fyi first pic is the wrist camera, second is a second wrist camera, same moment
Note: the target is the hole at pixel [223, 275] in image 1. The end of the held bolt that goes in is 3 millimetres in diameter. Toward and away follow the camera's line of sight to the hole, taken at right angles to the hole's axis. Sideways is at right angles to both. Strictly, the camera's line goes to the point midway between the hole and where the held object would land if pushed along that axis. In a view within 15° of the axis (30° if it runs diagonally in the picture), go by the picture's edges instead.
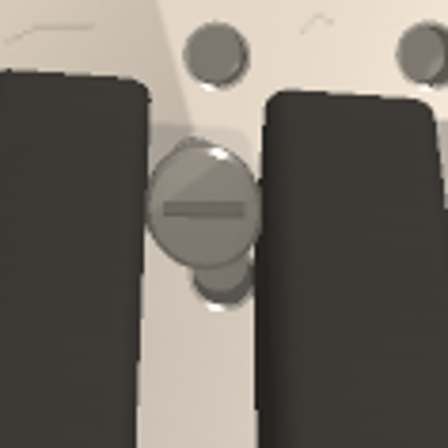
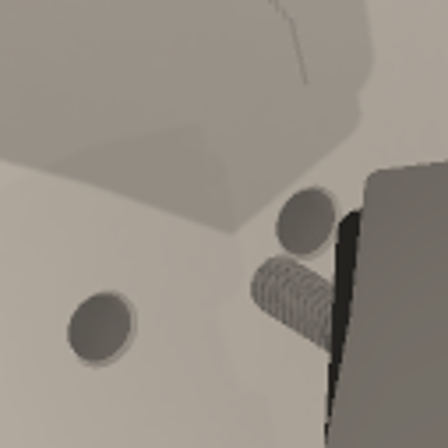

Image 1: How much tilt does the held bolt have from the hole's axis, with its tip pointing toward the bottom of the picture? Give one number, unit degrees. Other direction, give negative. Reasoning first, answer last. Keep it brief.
Tip at (195, 162)
20 mm back along its center line: (202, 199)
If it were straight, that would be at (203, 190)
The difference has a component of 9.5 px toward the bottom of the picture
At about 20.98 px/mm, that's 9.5 / 20.98 = 0.5 mm
Its tail end leans asin(0.5 / 20) = 1° that way, so its tip points toward the top of the picture
=> -1
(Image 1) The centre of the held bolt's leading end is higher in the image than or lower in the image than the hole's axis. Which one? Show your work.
Tip at (195, 162), hole at (223, 275)
Gap along the axis ≈ 6.2 mm
Pushed straight in, it lands at (193, 154)
Its miss has a component of 120.6 px toward the top of the picture
Scale that way ≈ 17.35 px/mm
Offset = 120.6 / 17.35 = 7.0 mm
=> Higher
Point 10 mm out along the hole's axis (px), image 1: (228, 296)
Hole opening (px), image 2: (102, 329)
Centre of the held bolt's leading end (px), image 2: (274, 282)
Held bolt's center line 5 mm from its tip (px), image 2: (327, 315)
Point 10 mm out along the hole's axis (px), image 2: (203, 397)
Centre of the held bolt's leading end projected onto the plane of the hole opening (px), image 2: (209, 244)
